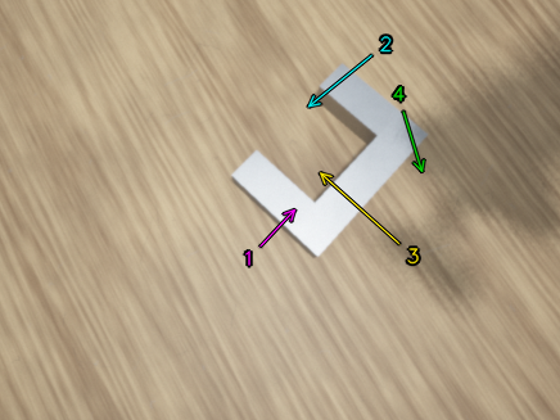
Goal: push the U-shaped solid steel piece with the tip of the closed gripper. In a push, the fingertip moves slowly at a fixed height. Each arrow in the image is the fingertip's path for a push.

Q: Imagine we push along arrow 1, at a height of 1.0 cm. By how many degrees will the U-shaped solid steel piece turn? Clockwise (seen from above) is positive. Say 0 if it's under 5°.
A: 0
